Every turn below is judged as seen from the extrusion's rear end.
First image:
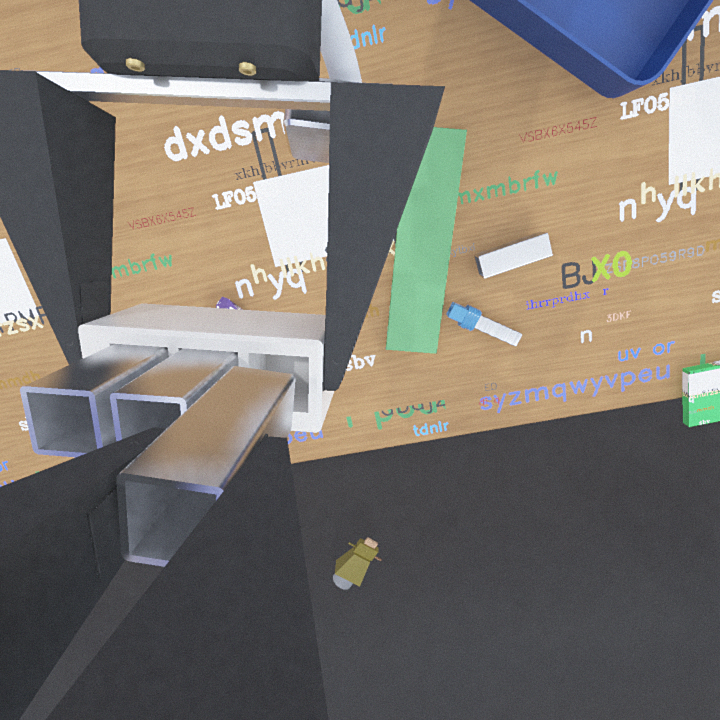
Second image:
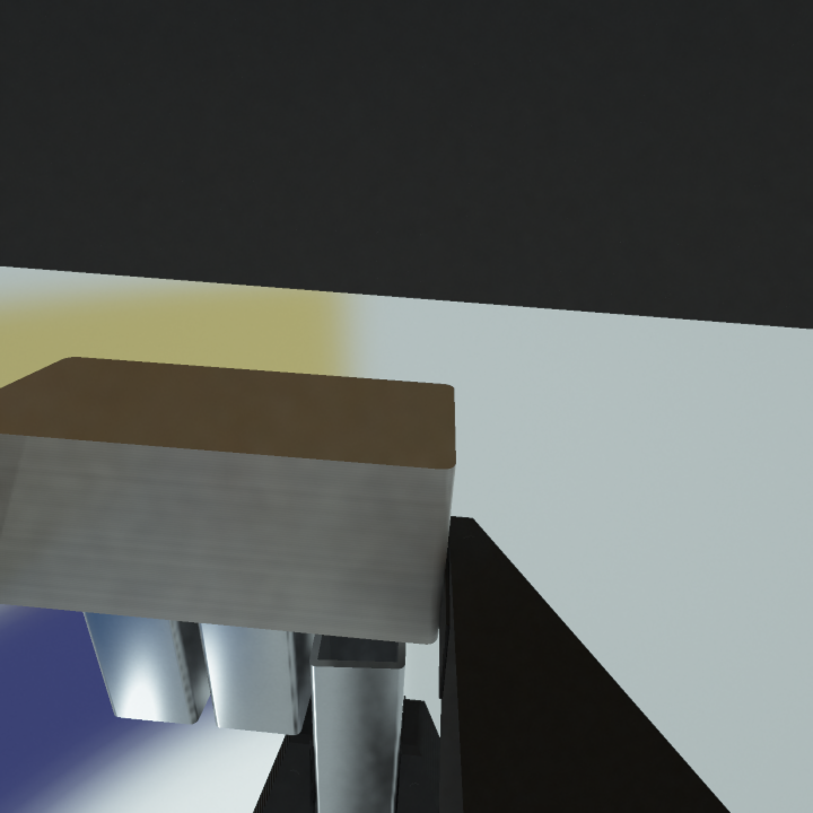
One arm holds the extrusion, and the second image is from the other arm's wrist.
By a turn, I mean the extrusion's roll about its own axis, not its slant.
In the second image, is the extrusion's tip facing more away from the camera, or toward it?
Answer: Toward
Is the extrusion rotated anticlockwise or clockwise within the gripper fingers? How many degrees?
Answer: 4° clockwise
